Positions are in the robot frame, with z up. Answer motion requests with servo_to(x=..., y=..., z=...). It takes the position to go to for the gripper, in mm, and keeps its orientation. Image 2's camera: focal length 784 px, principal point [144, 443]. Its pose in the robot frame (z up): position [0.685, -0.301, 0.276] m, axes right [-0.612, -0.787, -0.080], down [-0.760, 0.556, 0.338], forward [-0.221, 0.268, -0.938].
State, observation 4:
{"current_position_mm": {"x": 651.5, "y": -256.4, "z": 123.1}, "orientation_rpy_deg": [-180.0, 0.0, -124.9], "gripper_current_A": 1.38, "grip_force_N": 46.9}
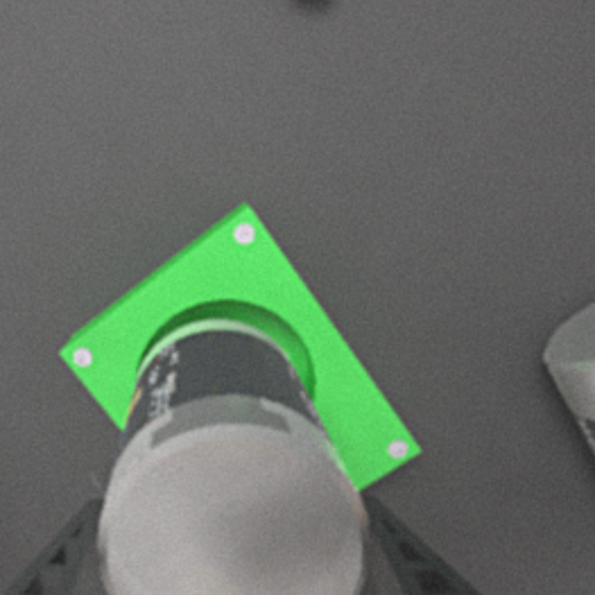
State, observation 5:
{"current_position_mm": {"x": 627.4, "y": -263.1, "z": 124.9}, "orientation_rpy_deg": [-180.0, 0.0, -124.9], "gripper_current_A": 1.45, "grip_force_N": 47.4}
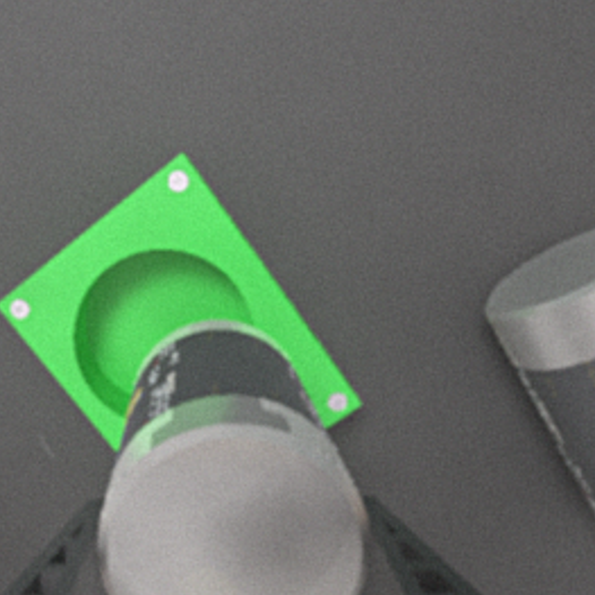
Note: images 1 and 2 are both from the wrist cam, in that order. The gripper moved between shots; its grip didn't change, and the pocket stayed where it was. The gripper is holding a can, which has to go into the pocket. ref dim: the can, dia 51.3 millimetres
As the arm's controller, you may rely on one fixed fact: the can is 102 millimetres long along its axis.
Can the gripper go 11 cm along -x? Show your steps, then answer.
Now at {"x": 627.4, "y": -263.1, "z": 124.9}
Move by {"x": -110.0, "y": 0.0, "z": 0.0}
x: 627.4 - 110.0 = 517.4
y: -263.1 + 0.0 = -263.1
z: 124.9 + 0.0 = 124.9
Answer: servo_to(x=517.4, y=-263.1, z=124.9)
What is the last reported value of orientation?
[-180.0, 0.0, -124.9]
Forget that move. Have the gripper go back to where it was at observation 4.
servo_to(x=651.5, y=-256.4, z=123.1)
